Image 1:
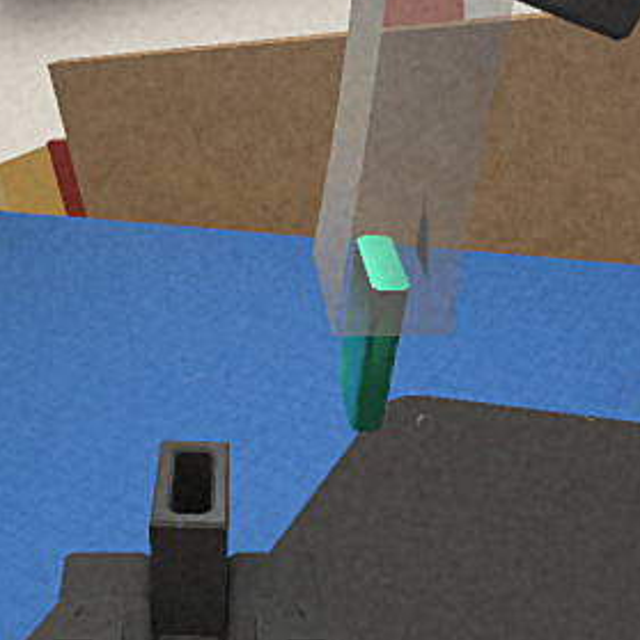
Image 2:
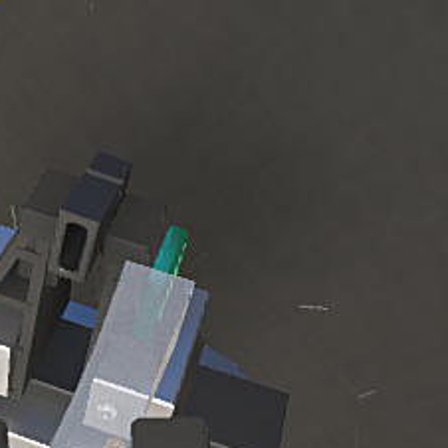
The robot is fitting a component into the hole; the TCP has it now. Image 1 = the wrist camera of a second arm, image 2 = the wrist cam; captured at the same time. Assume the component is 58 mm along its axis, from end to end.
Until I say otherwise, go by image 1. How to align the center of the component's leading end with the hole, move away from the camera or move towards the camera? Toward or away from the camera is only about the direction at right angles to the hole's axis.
Towards
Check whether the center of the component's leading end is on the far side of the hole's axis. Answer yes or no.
Yes
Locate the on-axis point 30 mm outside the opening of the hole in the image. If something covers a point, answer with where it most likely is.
(195, 160)
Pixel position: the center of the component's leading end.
(358, 401)
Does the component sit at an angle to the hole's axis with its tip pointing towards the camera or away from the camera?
Away
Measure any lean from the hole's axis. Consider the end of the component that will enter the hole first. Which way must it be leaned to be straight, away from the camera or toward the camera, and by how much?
Toward the camera, 7.7°
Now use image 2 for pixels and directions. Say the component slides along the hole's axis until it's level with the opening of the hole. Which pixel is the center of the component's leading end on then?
(177, 238)
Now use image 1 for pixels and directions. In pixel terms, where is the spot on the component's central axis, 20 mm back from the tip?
(388, 221)
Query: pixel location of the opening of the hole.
(192, 478)
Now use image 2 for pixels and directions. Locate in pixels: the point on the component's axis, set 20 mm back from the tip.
(138, 338)
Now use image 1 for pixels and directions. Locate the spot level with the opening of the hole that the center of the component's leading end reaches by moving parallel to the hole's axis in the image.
(355, 430)
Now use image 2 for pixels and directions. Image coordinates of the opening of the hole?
(71, 249)
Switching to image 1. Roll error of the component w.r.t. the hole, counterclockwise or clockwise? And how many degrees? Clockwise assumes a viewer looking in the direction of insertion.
3.4° counterclockwise
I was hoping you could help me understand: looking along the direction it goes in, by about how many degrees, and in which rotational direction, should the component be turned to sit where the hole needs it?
3.4° clockwise
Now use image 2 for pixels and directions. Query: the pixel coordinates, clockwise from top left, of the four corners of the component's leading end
(169, 224), (189, 230), (177, 272), (158, 266)
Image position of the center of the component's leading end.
(173, 249)
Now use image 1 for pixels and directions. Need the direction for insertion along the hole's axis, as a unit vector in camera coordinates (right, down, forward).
[-0.01, 0.84, 0.54]
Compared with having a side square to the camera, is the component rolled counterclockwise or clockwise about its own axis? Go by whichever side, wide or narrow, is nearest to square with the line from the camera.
Counterclockwise
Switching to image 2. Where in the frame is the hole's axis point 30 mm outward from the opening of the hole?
(5, 360)
